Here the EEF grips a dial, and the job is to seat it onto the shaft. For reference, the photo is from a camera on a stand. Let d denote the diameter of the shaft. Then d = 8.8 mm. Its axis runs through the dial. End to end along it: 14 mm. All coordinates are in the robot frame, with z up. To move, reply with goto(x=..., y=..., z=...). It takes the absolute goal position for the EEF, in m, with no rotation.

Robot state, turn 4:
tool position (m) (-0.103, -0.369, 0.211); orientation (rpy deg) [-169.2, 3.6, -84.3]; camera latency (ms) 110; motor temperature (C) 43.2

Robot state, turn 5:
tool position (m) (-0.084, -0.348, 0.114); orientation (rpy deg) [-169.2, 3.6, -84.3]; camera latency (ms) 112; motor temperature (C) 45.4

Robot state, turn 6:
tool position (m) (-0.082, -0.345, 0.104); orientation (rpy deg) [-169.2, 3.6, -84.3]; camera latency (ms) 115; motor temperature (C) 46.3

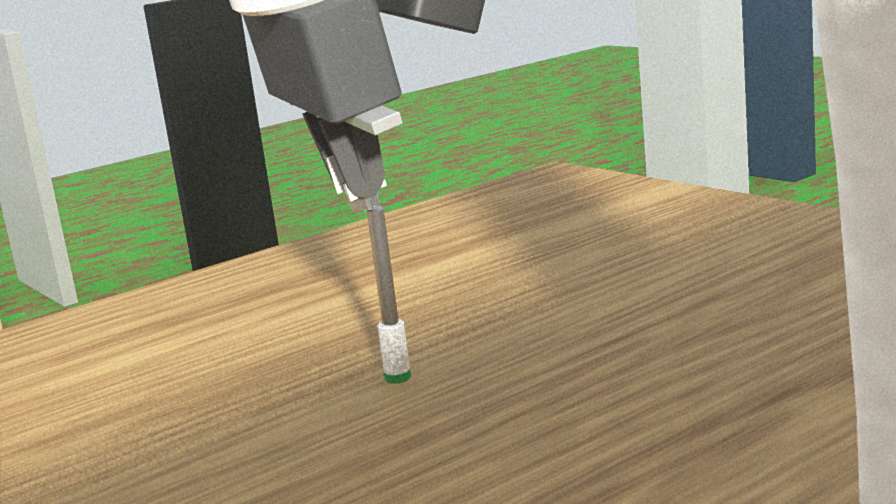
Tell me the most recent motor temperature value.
46.3 C
